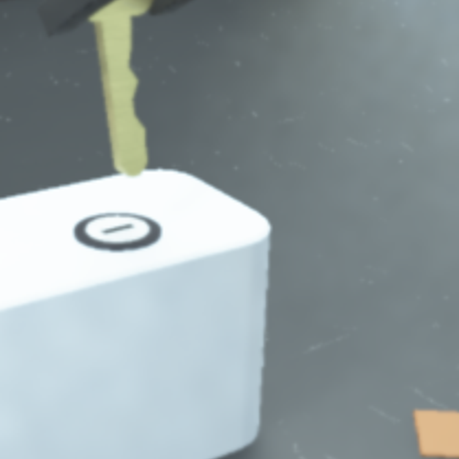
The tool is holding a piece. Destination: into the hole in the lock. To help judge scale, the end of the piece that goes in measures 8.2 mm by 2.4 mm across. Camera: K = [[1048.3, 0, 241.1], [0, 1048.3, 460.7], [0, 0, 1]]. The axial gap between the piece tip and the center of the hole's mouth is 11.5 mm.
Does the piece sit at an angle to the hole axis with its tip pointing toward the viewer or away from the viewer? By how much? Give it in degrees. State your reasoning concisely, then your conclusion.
If it were straight, the piece would be seen about 70° from end-on
It's seen about 80° from end-on
Its rear end leans 80 - 70 = 10° away from the viewer, so its tip points toward the viewer
So: 10 deg toward
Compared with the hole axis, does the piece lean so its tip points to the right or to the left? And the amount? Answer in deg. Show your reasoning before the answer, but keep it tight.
Tip at [133, 177]
30 mm back along its center line: [114, 35]
If it were straight, that would be at [130, 38]
The difference has a component of 15.8 px to the left
At about 4.72 px/mm, that's 15.8 / 4.72 = 3.3 mm
Its rear end leans asin(3.3 / 30) = 6° that way, so its tip points to the right
So: 6 deg right
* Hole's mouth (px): [117, 229]
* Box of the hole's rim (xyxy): [98, 223, 136, 235]
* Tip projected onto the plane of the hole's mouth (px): [135, 224]
